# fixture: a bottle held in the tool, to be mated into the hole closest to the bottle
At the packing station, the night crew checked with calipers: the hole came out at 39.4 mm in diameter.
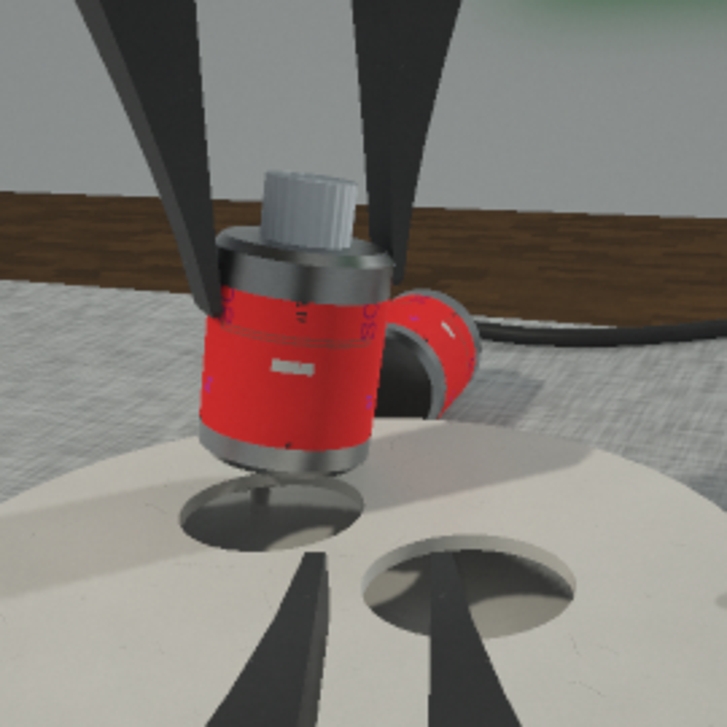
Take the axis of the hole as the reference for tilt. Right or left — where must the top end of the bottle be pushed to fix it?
It must be pushed to the left.
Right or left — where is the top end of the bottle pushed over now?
It is pushed over to the right.
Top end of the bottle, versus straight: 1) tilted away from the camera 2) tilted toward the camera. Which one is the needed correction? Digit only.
2
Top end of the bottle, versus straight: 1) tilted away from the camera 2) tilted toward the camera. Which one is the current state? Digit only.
1
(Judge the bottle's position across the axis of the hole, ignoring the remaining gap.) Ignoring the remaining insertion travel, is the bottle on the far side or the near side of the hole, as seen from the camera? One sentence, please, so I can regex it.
It is on the far side.
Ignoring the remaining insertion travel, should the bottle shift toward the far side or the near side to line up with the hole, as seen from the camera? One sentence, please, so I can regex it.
It should shift toward the near side.
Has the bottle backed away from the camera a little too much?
Yes
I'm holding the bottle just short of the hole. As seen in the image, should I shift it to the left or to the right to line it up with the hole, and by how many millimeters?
To the left, 3.5 mm
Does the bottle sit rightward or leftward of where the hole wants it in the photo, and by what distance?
Rightward, 3.5 mm
